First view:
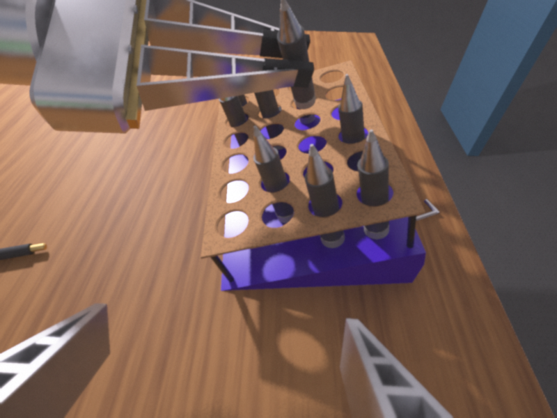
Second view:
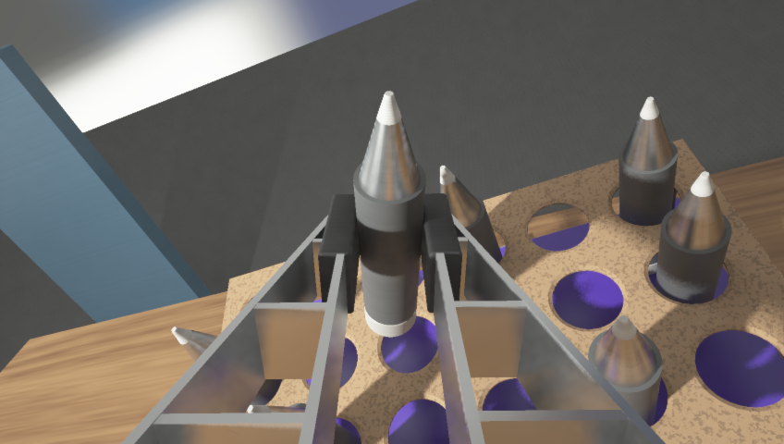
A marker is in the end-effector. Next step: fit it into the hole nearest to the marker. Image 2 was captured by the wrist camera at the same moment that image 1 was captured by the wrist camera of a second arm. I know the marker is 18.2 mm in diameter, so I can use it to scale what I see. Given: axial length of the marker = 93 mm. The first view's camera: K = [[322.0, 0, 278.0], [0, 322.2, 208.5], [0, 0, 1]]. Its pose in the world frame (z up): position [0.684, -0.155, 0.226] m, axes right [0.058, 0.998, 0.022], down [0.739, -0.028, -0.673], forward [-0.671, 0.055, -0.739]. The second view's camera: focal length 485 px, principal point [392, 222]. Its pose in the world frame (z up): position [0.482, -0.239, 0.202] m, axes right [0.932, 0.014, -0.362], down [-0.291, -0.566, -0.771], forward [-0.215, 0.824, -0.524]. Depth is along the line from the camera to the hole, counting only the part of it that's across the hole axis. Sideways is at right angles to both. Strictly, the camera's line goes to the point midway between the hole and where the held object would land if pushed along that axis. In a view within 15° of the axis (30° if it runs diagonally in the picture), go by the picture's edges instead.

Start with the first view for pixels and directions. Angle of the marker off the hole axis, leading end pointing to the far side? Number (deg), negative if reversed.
21
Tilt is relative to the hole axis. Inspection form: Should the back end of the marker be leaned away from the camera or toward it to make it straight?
The back end should be leaned 21° away from the camera.
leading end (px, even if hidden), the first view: [305, 101]
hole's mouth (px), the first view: [307, 120]
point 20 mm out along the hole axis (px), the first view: [302, 101]
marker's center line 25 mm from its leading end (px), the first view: [300, 80]
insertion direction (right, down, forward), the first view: [0.25, 0.64, 0.73]
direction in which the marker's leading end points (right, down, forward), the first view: [0.22, 0.34, 0.92]
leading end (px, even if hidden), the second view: [390, 315]
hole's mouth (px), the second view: [408, 342]
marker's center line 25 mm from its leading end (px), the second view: [390, 275]
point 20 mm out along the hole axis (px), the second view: [390, 319]
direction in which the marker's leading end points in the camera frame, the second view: [0.00, 0.65, 0.76]
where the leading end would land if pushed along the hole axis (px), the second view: [408, 337]
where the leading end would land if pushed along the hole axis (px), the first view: [309, 120]
